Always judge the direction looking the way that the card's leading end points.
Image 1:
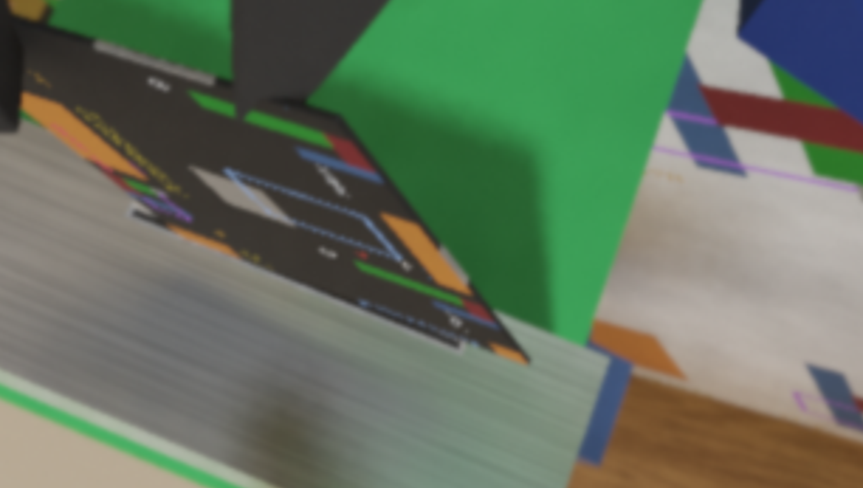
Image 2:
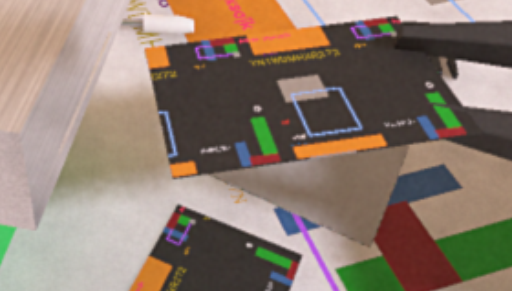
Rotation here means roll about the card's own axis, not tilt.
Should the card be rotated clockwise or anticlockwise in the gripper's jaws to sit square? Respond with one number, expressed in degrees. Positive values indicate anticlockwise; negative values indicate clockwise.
25

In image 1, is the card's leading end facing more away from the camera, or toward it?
Away
